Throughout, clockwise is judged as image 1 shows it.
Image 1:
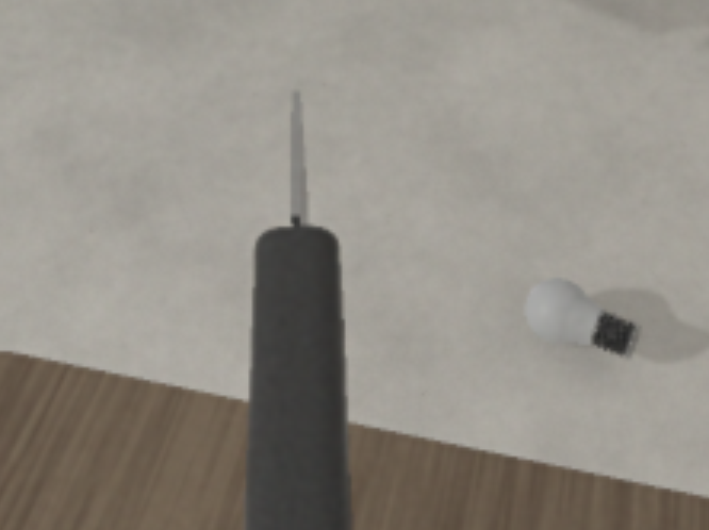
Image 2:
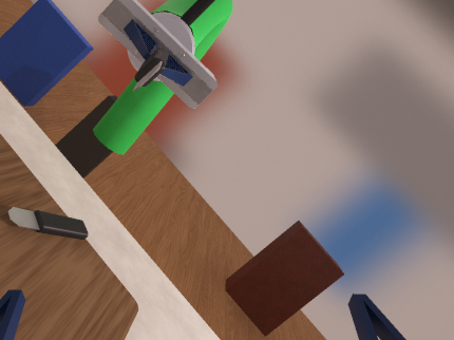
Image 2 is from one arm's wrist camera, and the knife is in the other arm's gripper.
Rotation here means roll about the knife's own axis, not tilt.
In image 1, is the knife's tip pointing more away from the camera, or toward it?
away
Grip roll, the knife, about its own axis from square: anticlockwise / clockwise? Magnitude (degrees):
anticlockwise, 4°
